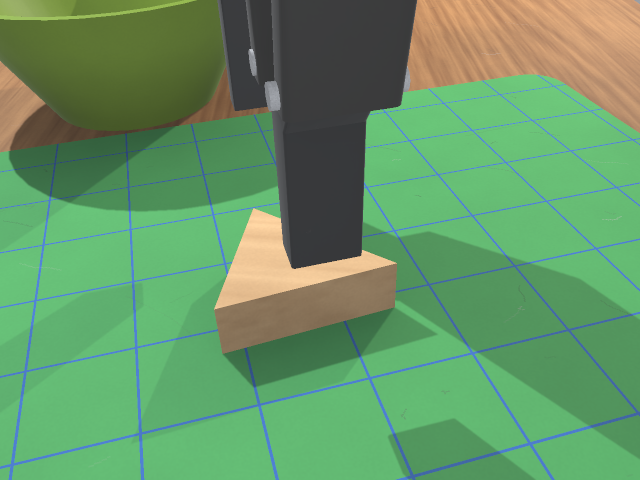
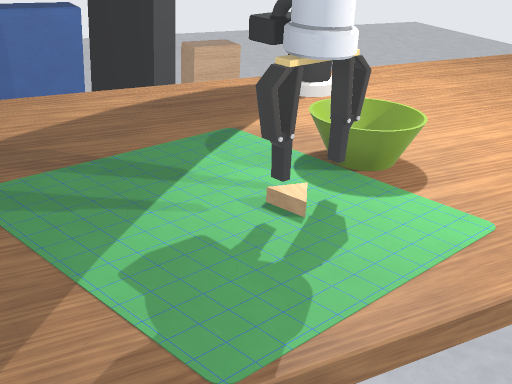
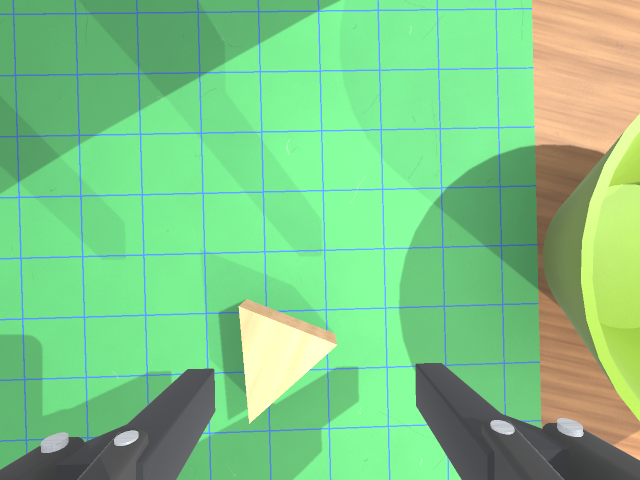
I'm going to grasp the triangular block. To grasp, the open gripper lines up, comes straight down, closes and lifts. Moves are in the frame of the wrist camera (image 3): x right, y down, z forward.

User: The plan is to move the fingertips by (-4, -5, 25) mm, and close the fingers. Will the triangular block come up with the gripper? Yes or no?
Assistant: Yes
